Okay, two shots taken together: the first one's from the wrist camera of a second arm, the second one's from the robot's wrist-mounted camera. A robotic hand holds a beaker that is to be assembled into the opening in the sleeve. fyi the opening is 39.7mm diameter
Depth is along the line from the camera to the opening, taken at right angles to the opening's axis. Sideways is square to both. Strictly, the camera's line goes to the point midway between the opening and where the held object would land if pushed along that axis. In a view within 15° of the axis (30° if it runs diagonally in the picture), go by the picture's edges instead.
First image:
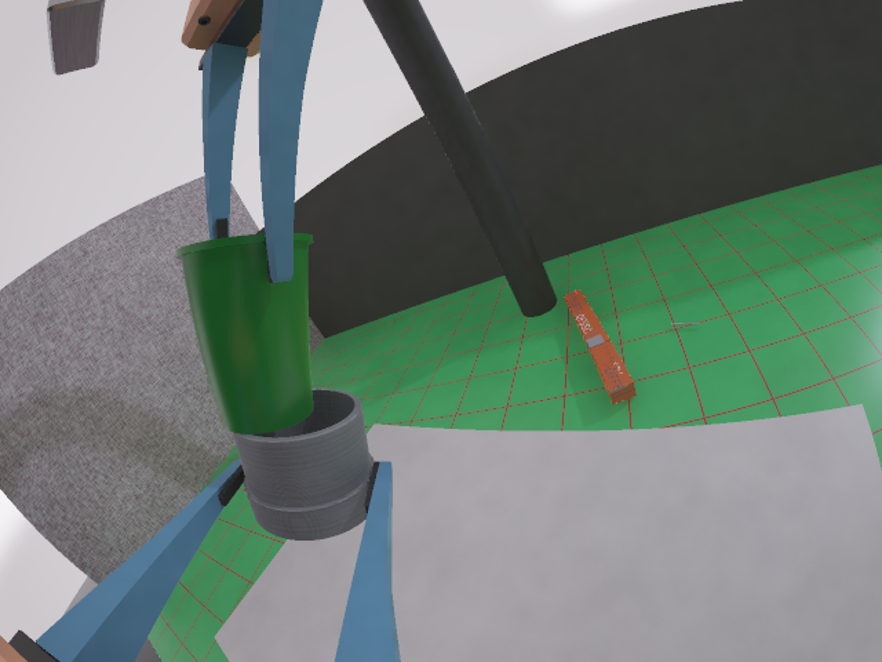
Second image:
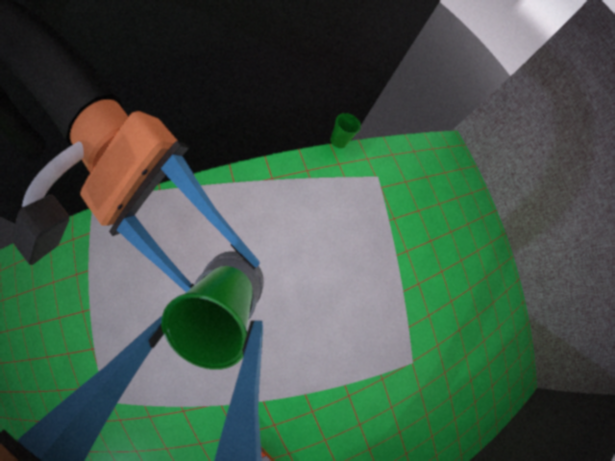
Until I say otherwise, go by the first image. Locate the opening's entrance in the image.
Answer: [295, 410]
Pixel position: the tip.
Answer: [267, 413]
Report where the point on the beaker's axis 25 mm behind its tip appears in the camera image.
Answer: [253, 337]
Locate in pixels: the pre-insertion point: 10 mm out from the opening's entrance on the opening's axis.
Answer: [290, 381]
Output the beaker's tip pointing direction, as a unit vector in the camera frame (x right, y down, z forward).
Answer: [0.06, 0.98, 0.19]
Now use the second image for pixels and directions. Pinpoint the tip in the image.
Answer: [228, 288]
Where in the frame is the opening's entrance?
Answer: [223, 299]
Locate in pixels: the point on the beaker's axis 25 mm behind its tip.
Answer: [218, 307]
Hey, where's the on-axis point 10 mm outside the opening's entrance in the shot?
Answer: [219, 306]
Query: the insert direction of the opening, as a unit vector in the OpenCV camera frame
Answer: [-0.05, -0.20, 0.98]
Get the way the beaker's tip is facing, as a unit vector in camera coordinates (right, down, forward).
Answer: [-0.05, -0.20, 0.98]
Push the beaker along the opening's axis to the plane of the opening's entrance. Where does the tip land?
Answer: [228, 288]
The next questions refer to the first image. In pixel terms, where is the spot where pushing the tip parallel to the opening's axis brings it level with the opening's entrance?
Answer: [267, 413]
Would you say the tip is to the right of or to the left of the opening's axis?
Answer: left
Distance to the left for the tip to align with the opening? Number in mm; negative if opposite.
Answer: -9.4
